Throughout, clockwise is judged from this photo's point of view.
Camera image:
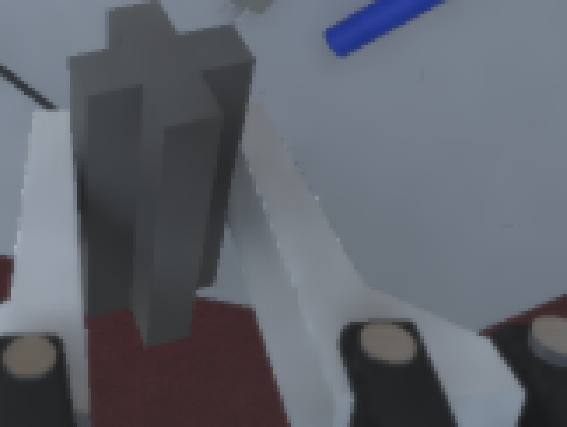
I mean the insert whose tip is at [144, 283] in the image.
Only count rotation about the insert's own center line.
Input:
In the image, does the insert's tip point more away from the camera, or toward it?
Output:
away

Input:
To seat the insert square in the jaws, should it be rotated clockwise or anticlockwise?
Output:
clockwise

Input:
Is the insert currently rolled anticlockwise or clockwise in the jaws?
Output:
anticlockwise
